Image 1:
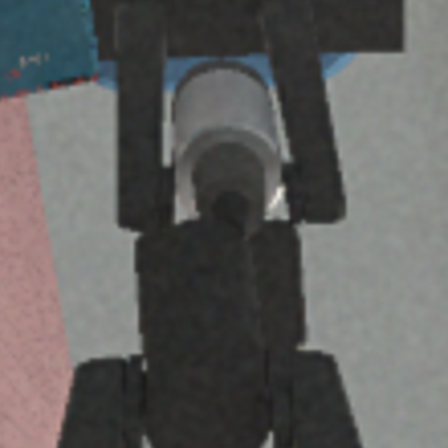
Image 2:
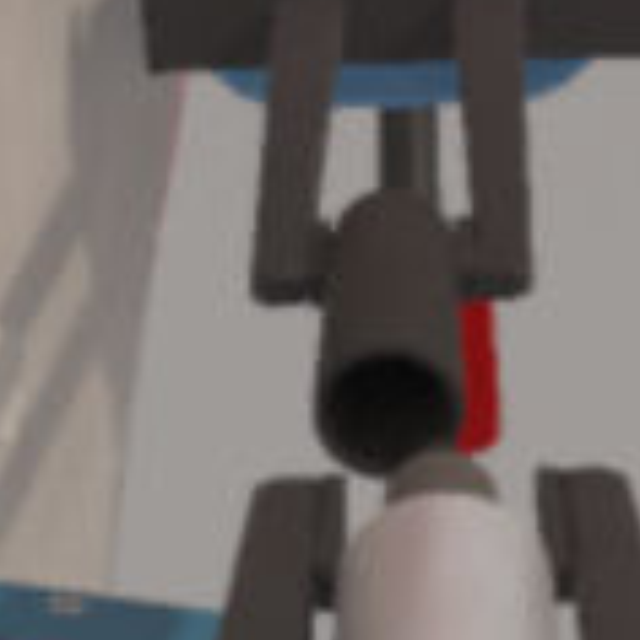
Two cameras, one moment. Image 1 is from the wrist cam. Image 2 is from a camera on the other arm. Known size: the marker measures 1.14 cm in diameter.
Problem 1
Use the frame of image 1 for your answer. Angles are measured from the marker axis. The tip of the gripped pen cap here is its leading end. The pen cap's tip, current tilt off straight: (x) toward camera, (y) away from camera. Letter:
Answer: y

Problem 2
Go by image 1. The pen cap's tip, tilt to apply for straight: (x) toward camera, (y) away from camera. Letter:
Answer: x

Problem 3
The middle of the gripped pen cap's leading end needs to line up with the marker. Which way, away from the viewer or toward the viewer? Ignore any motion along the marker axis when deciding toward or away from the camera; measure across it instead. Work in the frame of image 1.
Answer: Toward

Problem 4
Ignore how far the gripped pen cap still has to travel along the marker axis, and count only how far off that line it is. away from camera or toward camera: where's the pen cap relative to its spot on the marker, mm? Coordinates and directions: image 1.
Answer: away from camera, 4 mm

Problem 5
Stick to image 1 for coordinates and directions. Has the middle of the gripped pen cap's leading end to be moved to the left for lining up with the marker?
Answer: No

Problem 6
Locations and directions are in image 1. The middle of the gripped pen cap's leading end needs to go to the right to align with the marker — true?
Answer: Yes

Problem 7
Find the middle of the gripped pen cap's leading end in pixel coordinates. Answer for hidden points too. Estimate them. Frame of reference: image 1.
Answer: [202, 263]

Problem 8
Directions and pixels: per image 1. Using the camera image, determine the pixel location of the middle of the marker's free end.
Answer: [233, 233]

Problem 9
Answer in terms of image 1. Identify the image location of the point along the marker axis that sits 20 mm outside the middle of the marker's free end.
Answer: [239, 295]

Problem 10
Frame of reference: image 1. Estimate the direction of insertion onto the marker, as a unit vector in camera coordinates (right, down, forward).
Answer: [-0.03, -0.49, 0.87]

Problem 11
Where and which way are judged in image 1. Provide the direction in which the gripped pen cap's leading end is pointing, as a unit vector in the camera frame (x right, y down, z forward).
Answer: [-0.03, -0.47, 0.88]

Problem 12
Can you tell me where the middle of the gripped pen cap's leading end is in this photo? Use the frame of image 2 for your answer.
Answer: [388, 413]

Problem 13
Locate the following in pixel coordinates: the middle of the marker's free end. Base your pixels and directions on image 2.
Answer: [439, 455]

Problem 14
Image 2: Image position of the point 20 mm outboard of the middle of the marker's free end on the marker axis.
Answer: [436, 363]

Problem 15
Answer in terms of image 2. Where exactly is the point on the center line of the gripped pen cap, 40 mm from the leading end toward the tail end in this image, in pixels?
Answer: [391, 261]

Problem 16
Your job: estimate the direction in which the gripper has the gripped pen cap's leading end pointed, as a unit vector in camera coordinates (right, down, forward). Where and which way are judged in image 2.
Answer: [0.01, 0.47, -0.88]

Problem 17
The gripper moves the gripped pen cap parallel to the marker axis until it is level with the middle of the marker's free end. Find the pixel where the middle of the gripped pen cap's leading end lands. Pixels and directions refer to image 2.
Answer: [388, 415]

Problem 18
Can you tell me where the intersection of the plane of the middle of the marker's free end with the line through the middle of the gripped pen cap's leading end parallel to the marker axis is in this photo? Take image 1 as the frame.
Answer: [202, 262]
